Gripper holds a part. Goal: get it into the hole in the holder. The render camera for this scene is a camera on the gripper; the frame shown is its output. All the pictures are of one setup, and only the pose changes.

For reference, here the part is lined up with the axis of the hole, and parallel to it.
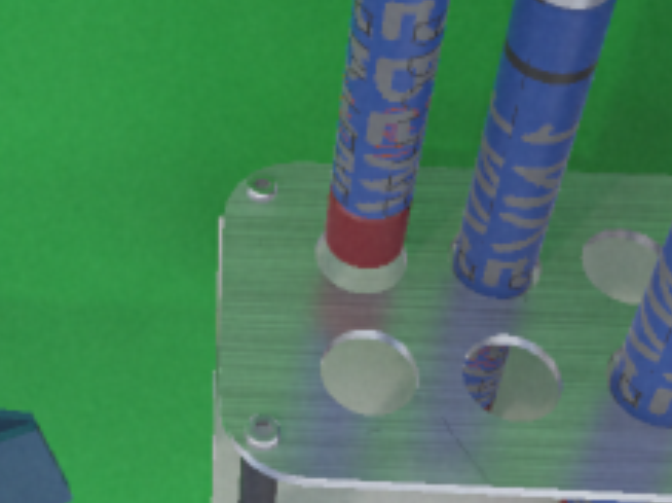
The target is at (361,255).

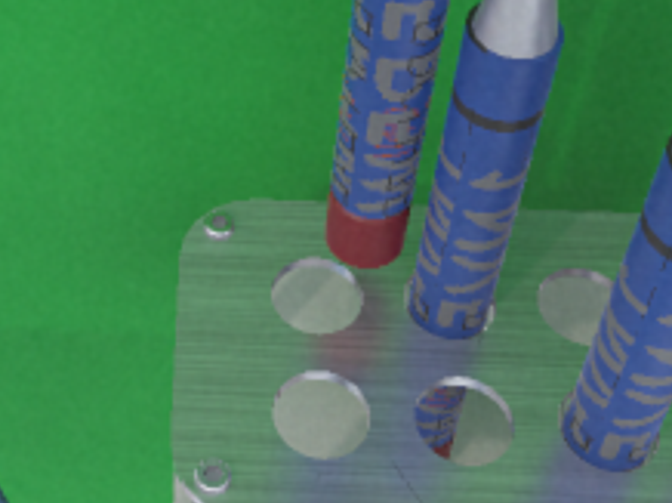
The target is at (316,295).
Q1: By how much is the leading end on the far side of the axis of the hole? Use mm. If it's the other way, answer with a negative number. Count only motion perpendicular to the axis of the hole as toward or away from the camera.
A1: 5.1
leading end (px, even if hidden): (363,240)
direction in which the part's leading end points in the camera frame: [0.01, 0.72, 0.69]

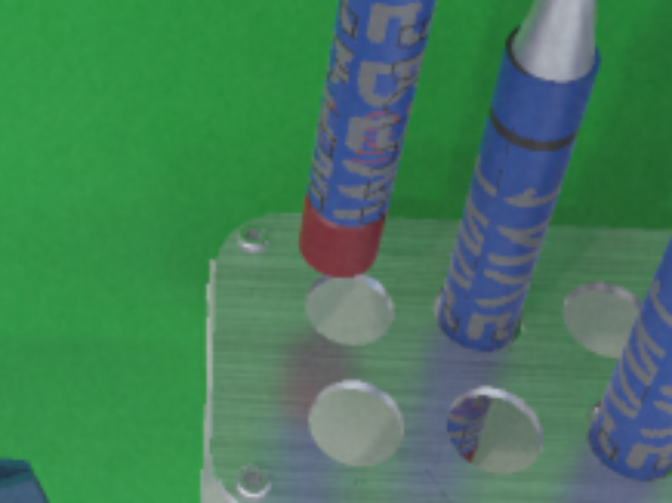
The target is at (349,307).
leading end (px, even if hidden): (337,250)
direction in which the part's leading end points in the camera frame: [-0.03, 0.74, 0.67]

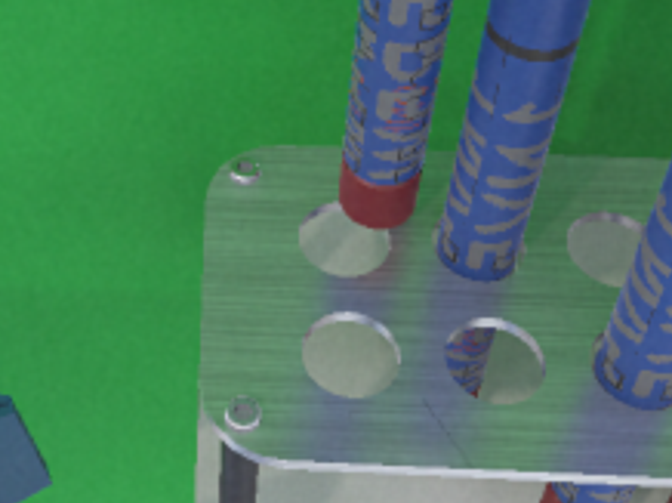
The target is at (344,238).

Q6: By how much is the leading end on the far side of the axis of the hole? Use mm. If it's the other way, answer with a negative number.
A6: 7.1
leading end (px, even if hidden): (376,200)
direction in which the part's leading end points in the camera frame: [0.04, 0.66, 0.75]

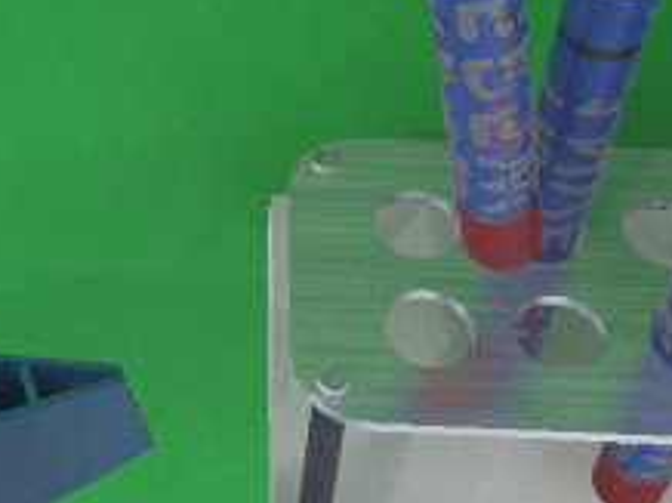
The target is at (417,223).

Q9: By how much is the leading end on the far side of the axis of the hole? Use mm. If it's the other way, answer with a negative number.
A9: -10.6
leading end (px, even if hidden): (502,241)
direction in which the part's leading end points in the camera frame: [0.24, 0.72, 0.65]

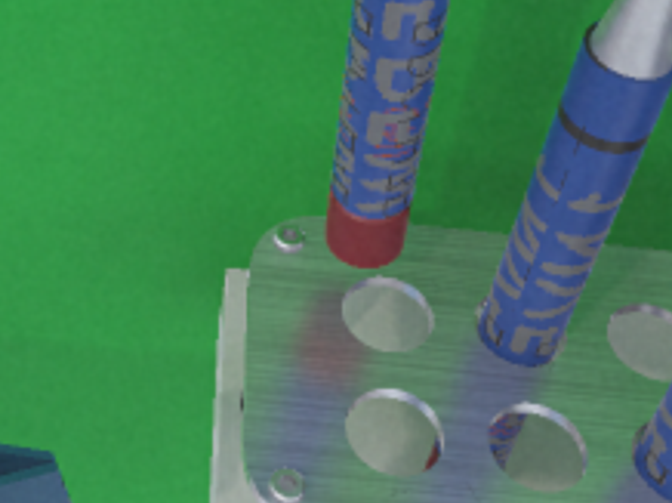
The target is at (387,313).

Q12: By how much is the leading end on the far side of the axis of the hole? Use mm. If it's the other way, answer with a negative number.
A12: 4.5
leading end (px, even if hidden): (363,240)
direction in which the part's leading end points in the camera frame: [0.01, 0.72, 0.69]

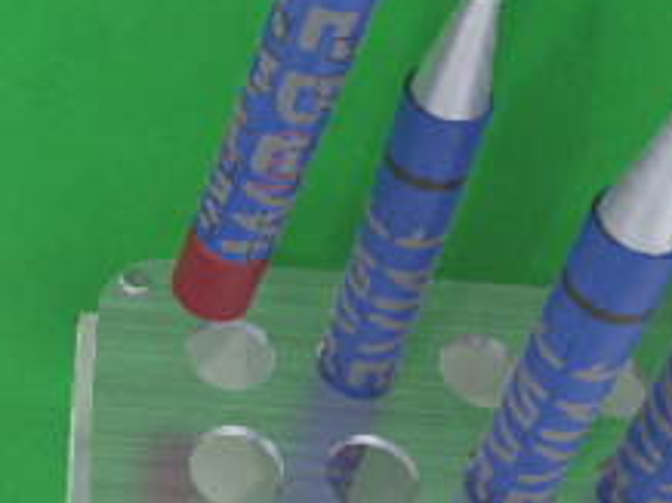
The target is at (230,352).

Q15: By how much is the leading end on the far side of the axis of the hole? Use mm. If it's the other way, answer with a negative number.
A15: -6.9
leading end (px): (208,295)
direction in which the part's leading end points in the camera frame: [-0.25, 0.80, 0.55]
